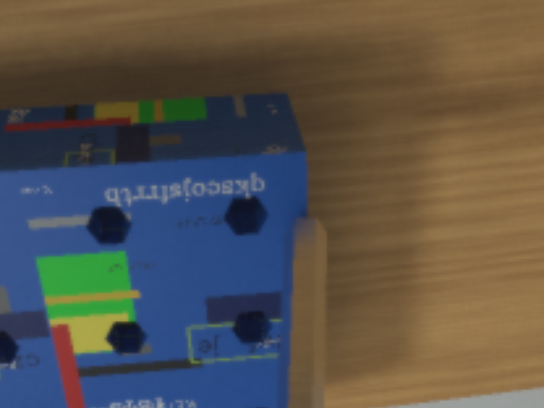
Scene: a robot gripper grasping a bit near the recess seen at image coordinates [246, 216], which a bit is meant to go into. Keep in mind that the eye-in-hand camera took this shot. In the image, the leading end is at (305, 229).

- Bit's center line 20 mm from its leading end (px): (303, 301)
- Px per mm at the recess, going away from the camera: 4.5
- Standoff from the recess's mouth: 1.4 mm
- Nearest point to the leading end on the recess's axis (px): (246, 219)
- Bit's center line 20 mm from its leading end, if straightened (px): (319, 277)
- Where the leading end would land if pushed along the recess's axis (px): (304, 226)

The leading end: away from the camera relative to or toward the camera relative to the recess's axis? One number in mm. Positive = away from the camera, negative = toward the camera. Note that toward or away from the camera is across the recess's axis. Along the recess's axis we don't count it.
5.6

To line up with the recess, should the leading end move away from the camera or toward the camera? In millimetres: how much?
5.6 mm toward

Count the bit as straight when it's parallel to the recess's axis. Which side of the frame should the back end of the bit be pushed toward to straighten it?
Right

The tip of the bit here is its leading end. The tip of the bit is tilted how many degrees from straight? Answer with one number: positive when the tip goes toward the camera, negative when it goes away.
+15°

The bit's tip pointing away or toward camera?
toward
